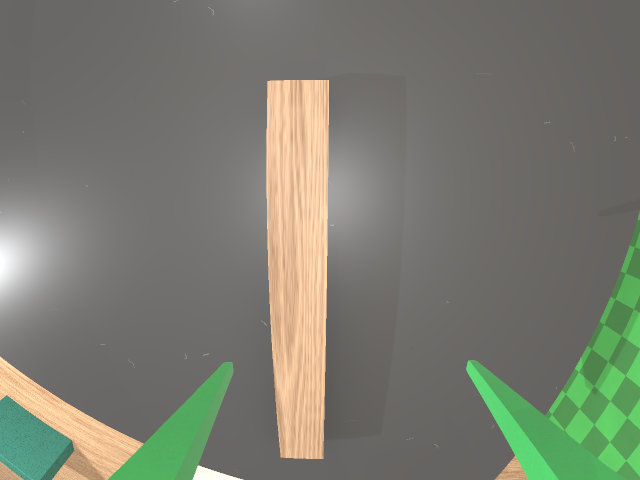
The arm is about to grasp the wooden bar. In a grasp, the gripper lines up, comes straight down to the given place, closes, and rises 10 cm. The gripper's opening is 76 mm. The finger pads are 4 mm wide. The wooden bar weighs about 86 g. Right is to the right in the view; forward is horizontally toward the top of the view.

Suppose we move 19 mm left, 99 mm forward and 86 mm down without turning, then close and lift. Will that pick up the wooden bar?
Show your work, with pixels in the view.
Open fingertips: (235, 100) and (379, 99)
Their height above the table: 10 mm
Way in: clear.
The fingers overlap it by 10 mm from their tips.
Width at the pads: 30 mm
Once gripped, the pads press on it head-on.
Weight: about 86 g
Center of mass: (299, 304), 113 mm horizontally from the middle of where it's gripped
The pads can hold that.
Answer: Yes

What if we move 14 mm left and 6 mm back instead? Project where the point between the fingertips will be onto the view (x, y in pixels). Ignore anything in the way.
(308, 385)

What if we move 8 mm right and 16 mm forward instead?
(382, 326)

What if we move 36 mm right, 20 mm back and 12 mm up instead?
(462, 432)

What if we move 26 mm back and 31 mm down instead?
(345, 378)
